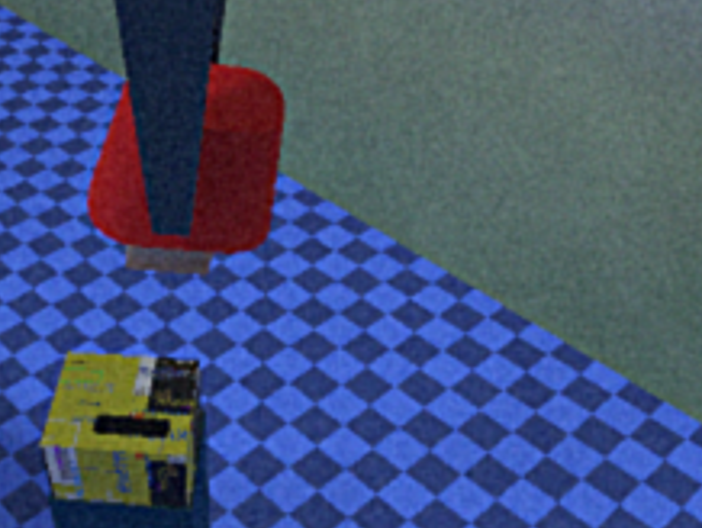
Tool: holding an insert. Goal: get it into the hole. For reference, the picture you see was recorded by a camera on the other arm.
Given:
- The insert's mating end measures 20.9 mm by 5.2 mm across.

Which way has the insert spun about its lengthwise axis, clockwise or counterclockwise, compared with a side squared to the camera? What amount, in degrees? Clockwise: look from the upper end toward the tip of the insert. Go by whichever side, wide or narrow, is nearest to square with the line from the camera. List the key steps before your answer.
Across its tip, its midline runs from (126, 261) to (205, 267)
Square to the camera, that would run from (127, 255) to (204, 273)
So it's rolled about 12° counterclockwise
=> 12° counterclockwise

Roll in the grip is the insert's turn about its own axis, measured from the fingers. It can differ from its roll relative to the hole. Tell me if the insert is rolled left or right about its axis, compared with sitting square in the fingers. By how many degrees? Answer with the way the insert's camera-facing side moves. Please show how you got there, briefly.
Across its tip, its midline runs from (126, 261) to (205, 267)
Square in the fingers, that would run from (127, 255) to (204, 273)
So it's rolled about 11° right
=> 11° right

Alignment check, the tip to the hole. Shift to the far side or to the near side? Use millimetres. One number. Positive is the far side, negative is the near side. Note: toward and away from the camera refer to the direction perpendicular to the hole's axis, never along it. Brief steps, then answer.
Tip at (166, 264), hole at (131, 426)
Gap along the axis ≈ 67.1 mm
Pushed straight in, it lands at (178, 434)
Its miss has a component of 13.4 px to the near side
Scale that way ≈ 2.55 px/mm
Offset = 13.4 / 2.55 = 5.3 mm
=> 5.3

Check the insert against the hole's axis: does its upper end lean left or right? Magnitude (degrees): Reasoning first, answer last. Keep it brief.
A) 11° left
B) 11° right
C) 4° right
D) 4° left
Tip at (166, 264)
10 mm back along its center line: (172, 238)
If it were straight, that would be at (164, 233)
The difference has a component of 7.7 px right
At about 4.12 px/mm, that's 7.7 / 4.12 = 1.9 mm
Its upper end leans asin(1.9 / 10) = 11° that way, so its tip points left
=> B

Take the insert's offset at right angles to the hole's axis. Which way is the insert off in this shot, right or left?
It's off to the right.

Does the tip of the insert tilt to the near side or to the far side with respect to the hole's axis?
far side

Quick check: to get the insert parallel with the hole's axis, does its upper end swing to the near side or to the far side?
far side

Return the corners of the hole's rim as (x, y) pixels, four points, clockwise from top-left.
(97, 414), (170, 419), (167, 437), (92, 432)

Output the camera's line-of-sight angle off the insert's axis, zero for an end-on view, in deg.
40

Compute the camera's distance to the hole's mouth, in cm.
28.6 cm

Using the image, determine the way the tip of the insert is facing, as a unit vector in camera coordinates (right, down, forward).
[-0.16, 0.57, 0.80]

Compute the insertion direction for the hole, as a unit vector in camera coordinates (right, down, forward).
[0.04, 0.71, 0.70]

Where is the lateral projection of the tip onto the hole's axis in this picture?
(110, 256)
